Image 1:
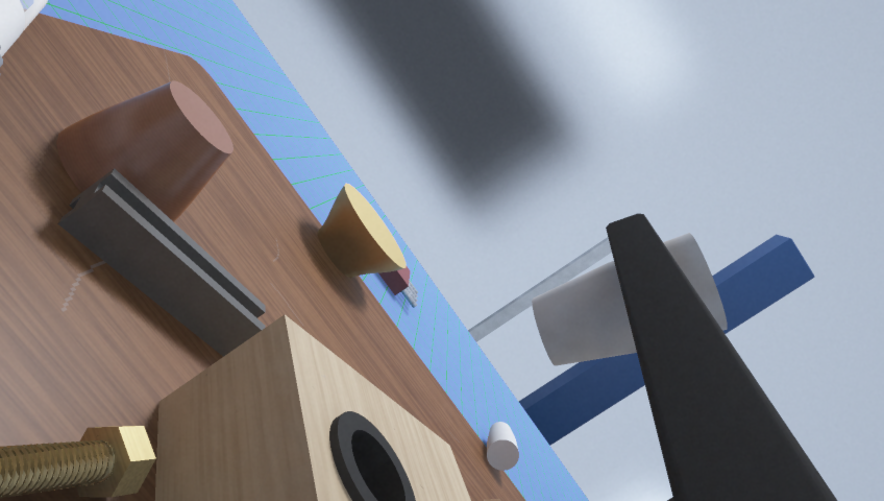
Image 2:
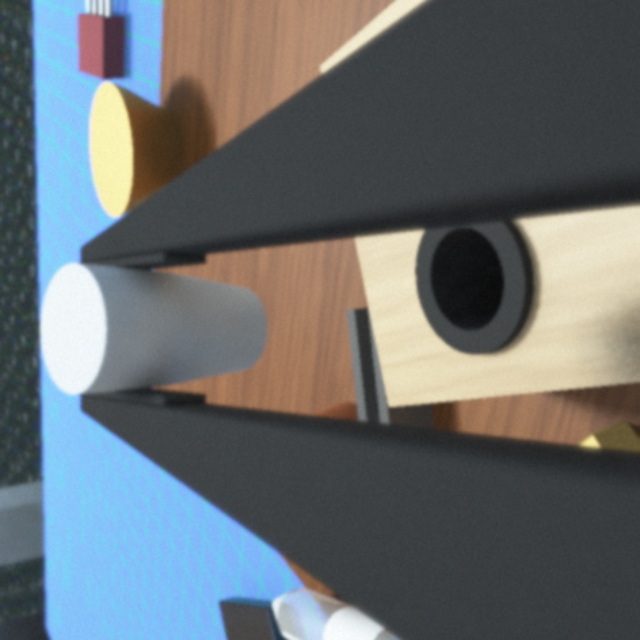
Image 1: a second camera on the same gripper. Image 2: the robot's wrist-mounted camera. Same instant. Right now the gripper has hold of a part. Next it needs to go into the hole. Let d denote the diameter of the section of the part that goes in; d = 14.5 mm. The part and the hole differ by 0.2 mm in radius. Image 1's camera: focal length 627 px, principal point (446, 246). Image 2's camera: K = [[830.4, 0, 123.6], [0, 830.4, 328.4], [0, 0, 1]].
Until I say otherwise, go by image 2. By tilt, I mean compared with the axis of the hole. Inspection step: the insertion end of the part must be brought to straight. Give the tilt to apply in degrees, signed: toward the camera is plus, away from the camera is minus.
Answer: 15°

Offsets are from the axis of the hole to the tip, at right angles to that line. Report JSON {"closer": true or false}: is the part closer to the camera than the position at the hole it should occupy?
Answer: {"closer": false}

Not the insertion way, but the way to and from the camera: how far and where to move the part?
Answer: 3.2 mm closer to the camera

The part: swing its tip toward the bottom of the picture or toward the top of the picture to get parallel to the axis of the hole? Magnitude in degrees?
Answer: 6 degrees up
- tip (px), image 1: (544, 331)
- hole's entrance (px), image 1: (379, 470)
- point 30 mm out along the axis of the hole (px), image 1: (530, 371)
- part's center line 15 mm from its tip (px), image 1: (635, 303)
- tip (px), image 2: (238, 328)
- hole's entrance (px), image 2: (465, 279)
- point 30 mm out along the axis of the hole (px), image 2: (282, 304)
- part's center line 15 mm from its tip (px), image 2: (147, 328)
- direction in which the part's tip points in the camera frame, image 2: [0.84, 0.00, 0.55]
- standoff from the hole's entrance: 35.4 mm
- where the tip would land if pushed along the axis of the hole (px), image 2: (452, 298)
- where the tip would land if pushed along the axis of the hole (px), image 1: (367, 448)
